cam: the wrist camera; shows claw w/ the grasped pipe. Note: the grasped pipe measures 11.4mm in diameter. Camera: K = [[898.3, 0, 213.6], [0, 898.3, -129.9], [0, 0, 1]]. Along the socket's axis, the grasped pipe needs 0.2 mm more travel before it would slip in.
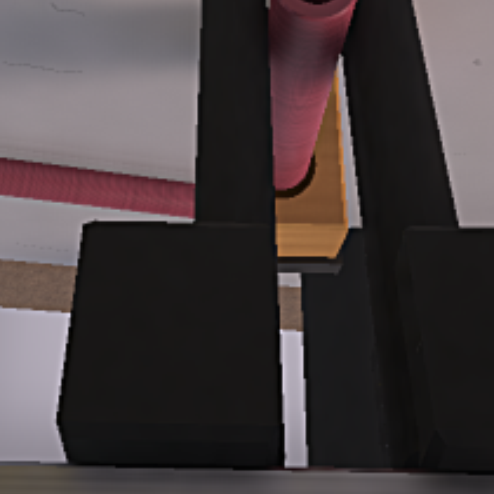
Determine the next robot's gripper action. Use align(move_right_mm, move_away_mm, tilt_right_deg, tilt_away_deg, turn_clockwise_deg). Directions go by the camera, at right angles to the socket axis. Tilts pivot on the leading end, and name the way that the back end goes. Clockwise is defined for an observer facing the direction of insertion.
align(0.1, -0.4, 0, 0, 0)

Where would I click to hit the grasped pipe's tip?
(280,160)

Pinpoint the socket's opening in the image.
(280,162)

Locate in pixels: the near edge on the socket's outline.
(273,198)

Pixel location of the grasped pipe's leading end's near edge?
(274,188)

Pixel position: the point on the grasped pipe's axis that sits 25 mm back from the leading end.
(289,114)

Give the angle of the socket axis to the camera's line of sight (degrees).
18 degrees

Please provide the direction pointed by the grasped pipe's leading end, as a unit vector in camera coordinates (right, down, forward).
[0.00, 0.58, 0.81]

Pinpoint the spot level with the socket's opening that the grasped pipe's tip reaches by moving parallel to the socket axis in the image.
(279,160)
